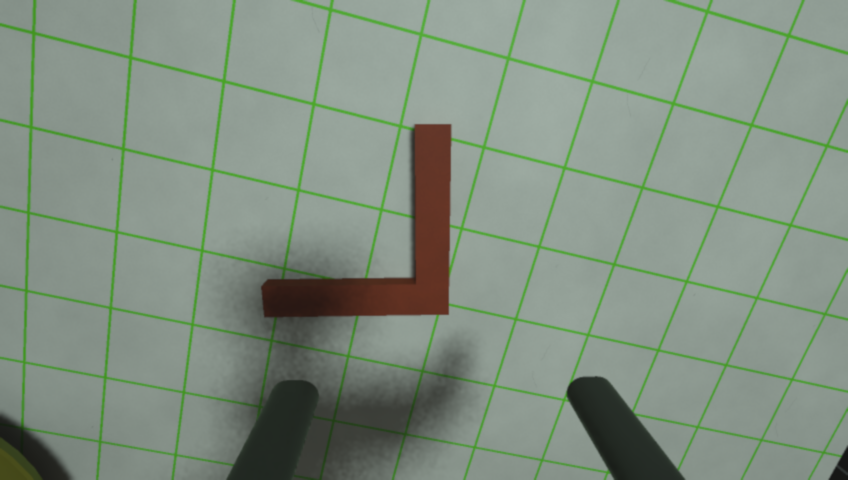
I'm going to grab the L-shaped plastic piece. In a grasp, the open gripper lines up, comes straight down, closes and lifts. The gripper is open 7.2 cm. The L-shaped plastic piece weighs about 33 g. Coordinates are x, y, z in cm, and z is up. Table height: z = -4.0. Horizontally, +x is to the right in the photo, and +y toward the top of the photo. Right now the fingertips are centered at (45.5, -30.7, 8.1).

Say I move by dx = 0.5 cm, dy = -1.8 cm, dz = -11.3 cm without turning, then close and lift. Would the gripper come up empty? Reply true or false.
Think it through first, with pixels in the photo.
Open fingertips: (370, 301) and (500, 300)
Their height above the table: 0.8 cm
Way in: a finger hits the L-shaped plastic piece at (362, 297).
Answer: true

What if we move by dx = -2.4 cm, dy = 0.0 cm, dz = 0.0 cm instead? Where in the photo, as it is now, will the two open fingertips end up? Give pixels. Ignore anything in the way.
(235, 394) and (483, 390)

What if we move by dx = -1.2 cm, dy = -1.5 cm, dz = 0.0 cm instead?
(283, 437) and (521, 433)

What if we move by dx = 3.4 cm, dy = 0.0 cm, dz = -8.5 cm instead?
(425, 287) and (573, 286)

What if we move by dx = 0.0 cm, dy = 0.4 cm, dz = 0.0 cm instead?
(319, 379) and (565, 376)

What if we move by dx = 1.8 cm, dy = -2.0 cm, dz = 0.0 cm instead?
(384, 448) and (617, 444)

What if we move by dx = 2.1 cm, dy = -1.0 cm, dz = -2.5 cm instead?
(396, 376) and (597, 373)

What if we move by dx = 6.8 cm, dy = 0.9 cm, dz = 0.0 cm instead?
(554, 360) and (795, 357)
